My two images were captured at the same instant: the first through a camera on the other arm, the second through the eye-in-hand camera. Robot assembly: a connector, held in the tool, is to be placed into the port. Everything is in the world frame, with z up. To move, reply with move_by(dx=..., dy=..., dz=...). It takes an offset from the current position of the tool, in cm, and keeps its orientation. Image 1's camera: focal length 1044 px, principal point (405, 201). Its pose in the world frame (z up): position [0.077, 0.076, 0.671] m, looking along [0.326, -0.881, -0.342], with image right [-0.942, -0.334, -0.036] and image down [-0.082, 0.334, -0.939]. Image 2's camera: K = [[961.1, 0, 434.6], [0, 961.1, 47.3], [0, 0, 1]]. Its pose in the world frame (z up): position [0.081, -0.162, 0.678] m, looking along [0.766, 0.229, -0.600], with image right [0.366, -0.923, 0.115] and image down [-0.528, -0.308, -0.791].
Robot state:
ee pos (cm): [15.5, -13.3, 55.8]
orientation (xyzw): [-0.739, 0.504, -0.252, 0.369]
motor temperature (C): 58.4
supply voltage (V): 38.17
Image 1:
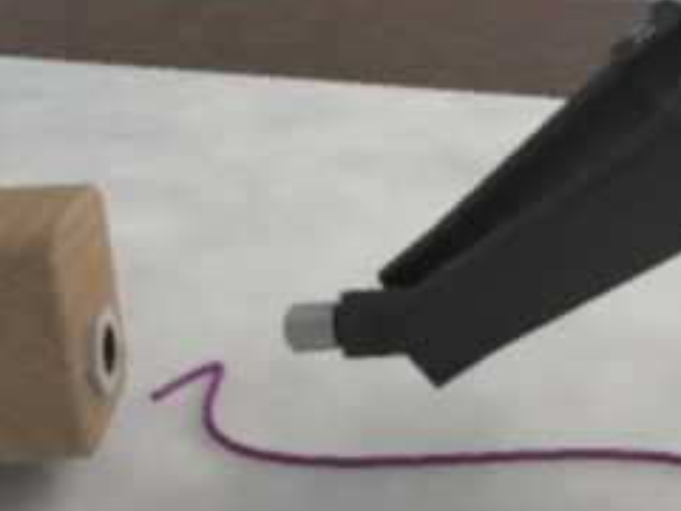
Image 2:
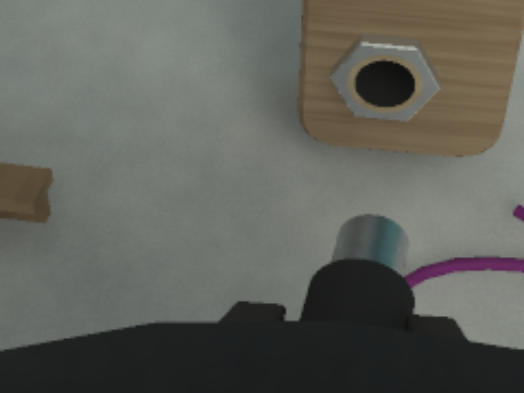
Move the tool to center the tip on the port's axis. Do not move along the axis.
move_by(dx=0.0, dy=0.0, dz=-0.3)
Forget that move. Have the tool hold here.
move_by(dx=0.0, dy=0.0, dz=0.0)
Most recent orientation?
[-0.739, 0.504, -0.252, 0.369]
